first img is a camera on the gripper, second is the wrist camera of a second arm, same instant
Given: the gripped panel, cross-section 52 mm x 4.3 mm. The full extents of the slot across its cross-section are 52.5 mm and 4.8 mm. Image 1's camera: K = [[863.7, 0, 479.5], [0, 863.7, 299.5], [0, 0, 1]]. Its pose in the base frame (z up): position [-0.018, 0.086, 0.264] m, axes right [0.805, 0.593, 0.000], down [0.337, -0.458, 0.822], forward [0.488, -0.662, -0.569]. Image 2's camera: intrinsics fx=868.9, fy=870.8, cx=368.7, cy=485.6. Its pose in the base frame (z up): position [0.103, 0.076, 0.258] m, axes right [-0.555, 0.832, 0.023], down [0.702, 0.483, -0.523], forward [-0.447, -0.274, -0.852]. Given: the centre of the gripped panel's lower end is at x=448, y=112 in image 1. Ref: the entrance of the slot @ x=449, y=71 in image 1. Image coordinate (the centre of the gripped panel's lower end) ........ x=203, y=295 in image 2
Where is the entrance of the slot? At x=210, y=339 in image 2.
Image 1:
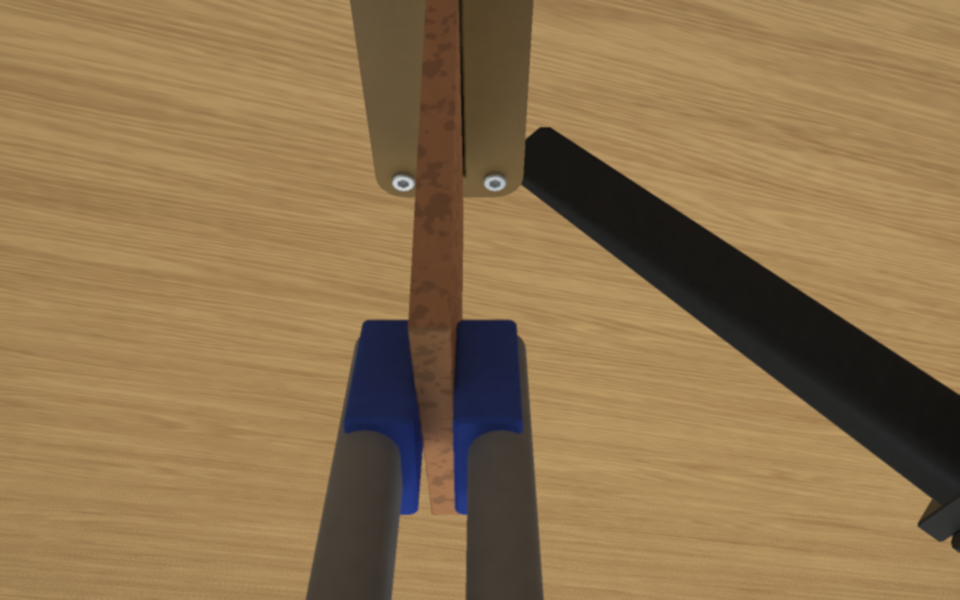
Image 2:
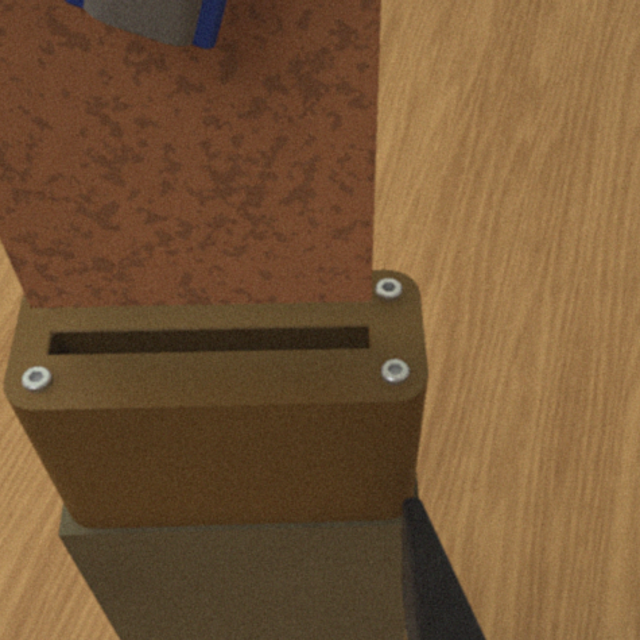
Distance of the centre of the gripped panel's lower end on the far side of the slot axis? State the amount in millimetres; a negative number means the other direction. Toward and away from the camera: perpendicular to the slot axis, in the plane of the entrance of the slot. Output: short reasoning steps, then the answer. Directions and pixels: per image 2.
Image 2: leading end at x=203, y=295, slot at x=210, y=339
Image 1: leading end at x=448, y=112, slot at x=449, y=71
Let g be the gap along the axis, d the offset away from image 2's camera, and s the offset to the right in image 2
s ≈ 0.2 mm
In image 2 it looks 6.8 mm out along the axis: 0.67 g + 0.75 d = 6.8
In image 1 it looks 0.0 mm across the axis (right is positive): -0.97 d - 0.24 s = 0.0
Solving: g = 10.2 mm, d = 0.0 mm
Answer: 0.0
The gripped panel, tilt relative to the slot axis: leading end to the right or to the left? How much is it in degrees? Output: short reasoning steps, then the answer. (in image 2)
Leading end at x=203, y=295
30 mm back along its center line: x=169, y=125
If it were straight, that would be at x=170, y=125
The difference has a component of 0.6 px to the left
At about 8.05 px/mm, that's 0.6 / 8.05 = 0.1 mm
Its tail end leans asin(0.1 / 30) = 0° that way
Answer: 0°
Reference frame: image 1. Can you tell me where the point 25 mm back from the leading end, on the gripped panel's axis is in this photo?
x=444, y=231
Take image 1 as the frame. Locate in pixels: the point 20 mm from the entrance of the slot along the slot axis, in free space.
x=446, y=156
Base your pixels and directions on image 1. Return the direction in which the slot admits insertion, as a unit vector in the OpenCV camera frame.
[0.00, -0.82, 0.57]
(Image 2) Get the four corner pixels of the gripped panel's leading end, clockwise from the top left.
x=35, y=288, x=370, y=282, x=371, y=302, x=31, y=308
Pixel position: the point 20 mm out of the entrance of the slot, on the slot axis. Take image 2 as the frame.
x=192, y=247
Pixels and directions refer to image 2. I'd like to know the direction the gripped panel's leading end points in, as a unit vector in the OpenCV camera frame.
[-0.02, 0.52, 0.85]
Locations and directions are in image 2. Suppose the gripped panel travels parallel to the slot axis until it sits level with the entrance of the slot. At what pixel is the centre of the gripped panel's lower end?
x=211, y=339
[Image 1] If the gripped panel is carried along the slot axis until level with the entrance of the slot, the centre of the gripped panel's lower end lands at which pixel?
x=449, y=70
